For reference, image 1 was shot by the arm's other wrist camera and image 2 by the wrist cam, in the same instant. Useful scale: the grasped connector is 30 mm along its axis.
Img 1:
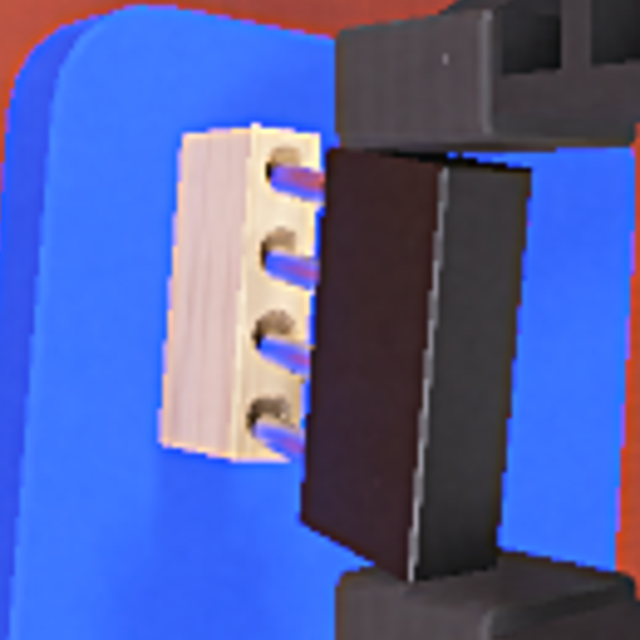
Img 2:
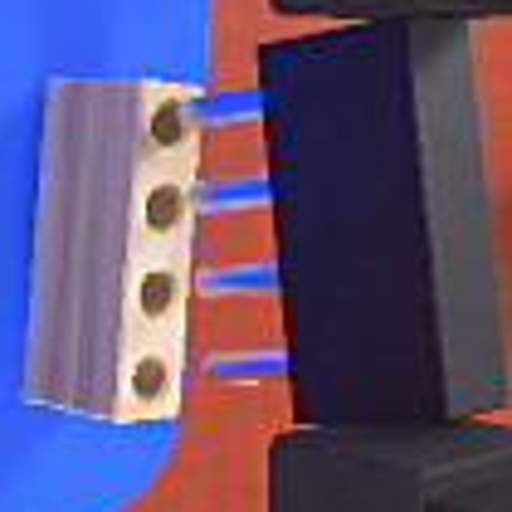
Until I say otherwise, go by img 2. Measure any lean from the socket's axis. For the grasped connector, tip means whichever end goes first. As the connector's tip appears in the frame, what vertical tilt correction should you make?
Tip tilted up
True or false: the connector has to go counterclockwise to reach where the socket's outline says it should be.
False.
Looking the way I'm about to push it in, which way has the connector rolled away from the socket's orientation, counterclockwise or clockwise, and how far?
Counterclockwise, 5°.
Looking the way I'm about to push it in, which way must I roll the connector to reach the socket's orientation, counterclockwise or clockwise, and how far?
Clockwise, 5°.
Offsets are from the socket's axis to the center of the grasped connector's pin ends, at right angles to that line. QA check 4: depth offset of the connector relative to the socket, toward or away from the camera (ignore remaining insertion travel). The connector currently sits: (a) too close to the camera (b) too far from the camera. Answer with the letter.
b
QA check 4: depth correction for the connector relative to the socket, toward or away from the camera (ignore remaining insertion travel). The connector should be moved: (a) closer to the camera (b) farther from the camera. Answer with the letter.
a
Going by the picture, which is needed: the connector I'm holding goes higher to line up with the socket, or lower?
lower
